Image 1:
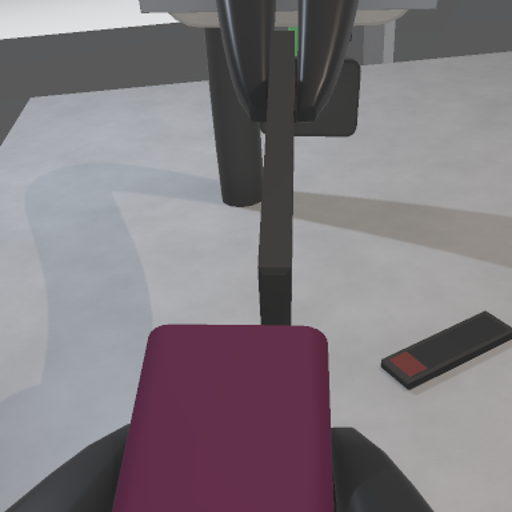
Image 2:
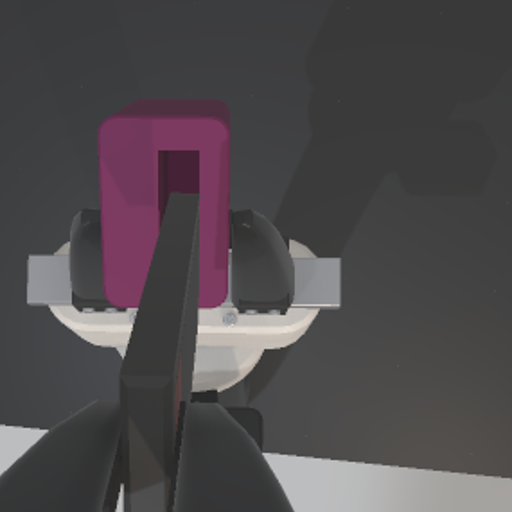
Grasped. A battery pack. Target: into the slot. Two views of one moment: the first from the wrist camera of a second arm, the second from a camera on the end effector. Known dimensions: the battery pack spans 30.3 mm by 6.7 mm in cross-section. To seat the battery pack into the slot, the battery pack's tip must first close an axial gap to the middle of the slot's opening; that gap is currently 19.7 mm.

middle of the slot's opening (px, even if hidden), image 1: [260, 407]
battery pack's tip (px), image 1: [275, 322]
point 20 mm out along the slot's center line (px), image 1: [264, 337]
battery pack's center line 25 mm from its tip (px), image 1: [278, 245]
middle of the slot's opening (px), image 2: [178, 218]
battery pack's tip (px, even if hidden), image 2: [185, 255]
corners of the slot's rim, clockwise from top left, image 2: [157, 150], [199, 150], [199, 283], [159, 282]
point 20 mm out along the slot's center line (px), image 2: [174, 235]
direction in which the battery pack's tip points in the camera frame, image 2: [0.03, -0.41, 0.91]
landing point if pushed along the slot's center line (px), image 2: [189, 237]
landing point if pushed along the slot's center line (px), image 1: [272, 392]

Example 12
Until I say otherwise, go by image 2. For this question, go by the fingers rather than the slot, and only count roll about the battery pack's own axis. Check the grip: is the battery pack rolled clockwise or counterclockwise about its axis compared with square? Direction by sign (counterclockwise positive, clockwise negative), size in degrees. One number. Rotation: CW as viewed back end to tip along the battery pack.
0

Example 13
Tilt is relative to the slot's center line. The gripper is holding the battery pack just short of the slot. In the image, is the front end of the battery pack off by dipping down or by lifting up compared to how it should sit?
up

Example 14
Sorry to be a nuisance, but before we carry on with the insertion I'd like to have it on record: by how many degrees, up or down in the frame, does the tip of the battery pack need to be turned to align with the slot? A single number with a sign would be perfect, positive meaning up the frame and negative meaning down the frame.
-4°

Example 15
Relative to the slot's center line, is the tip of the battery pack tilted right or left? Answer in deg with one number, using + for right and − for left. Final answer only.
0

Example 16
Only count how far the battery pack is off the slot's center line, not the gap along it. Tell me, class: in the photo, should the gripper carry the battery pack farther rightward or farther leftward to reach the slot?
It should carry it farther leftward.

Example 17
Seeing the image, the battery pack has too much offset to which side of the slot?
The right

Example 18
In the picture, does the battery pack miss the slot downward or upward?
It misses downward in the picture.

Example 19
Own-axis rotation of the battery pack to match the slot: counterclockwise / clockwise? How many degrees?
counterclockwise, 1°

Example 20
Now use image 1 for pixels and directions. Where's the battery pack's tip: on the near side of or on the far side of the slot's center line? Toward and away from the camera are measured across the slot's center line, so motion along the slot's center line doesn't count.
near side

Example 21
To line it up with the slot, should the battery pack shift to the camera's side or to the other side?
the other side
